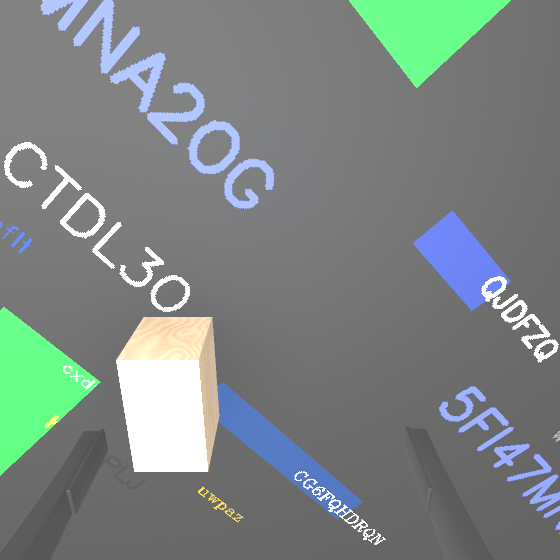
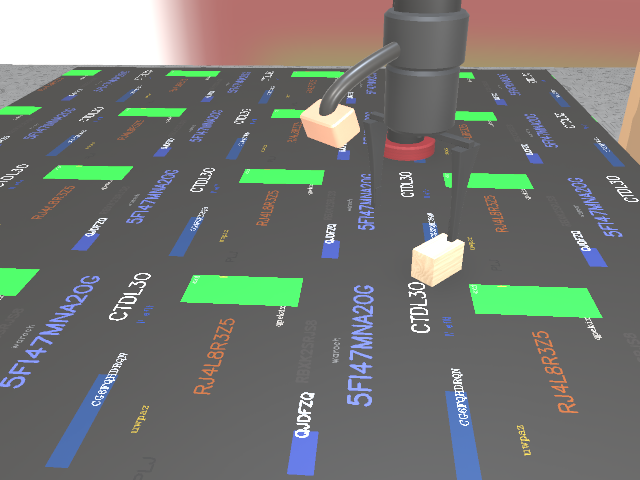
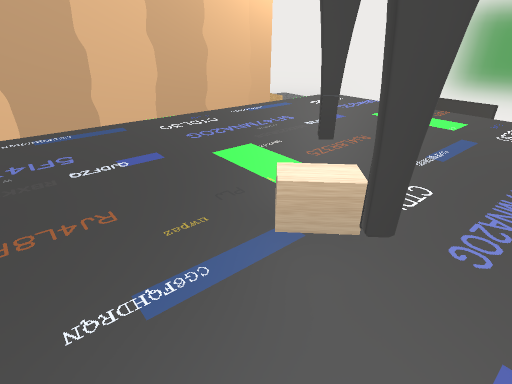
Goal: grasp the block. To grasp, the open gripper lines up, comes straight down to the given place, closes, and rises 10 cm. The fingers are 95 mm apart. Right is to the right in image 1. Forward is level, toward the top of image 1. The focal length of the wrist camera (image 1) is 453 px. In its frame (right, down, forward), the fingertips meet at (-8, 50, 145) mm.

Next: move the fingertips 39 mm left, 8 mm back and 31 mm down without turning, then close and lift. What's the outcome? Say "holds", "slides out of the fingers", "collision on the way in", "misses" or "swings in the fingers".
holds

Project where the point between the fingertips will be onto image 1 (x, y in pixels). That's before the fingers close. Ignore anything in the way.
(160, 399)

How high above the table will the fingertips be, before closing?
16 mm

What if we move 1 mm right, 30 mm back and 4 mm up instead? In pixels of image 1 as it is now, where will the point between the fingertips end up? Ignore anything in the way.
(258, 518)

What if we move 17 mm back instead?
(255, 478)
